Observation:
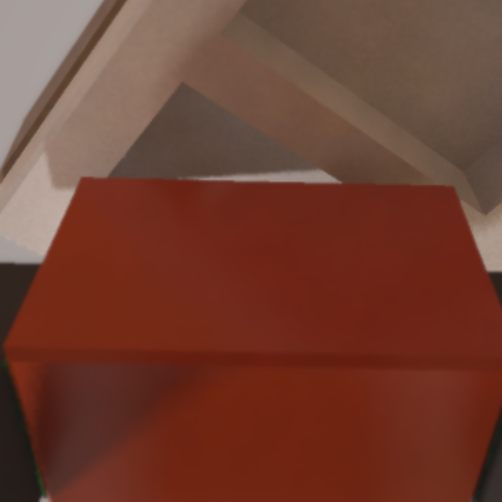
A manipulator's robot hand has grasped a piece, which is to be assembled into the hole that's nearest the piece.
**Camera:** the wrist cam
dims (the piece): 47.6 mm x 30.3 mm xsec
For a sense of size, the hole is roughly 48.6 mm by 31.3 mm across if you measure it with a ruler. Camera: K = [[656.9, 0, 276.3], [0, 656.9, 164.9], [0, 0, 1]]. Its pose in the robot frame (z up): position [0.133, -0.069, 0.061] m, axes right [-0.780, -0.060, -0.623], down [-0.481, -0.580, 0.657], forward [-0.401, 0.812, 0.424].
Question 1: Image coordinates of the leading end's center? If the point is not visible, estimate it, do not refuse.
(266, 266)

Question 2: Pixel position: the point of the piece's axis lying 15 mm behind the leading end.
(263, 348)

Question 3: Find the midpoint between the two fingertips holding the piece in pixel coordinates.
(263, 336)

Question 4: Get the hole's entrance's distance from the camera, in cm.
9.9 cm

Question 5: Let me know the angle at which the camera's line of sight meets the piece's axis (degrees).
41

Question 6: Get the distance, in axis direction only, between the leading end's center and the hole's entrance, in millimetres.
6.2

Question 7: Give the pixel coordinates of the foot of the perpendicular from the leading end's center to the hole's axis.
(261, 271)

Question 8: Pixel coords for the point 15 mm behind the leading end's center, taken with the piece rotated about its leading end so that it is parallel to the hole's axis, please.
(271, 352)

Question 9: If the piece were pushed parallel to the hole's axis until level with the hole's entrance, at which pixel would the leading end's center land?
(264, 237)

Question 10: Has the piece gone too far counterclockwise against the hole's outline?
Yes

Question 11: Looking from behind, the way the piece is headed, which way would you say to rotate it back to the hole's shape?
Clockwise.

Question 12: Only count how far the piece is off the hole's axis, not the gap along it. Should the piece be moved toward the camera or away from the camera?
away from the camera

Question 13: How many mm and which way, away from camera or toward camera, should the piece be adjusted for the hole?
0.9 mm away from the camera.

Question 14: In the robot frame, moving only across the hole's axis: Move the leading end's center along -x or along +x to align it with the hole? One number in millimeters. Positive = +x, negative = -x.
0.0

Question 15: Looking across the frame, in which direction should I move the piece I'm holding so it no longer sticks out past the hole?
To the left.

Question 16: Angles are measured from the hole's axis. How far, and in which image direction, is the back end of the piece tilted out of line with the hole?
4° to the left

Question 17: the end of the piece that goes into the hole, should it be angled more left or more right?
left

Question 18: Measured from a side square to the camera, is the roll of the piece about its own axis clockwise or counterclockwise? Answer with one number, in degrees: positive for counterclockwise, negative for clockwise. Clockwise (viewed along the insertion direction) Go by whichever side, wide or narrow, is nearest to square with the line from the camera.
0

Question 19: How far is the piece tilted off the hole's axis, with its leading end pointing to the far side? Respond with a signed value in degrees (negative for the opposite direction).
3

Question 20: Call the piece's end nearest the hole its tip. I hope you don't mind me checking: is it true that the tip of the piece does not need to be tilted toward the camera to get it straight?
No

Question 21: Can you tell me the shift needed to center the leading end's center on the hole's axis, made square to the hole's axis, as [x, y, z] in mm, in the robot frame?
[0.0, 0.0, 1.2]

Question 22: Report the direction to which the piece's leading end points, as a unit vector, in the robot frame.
[-0.08, 1.00, 0.00]
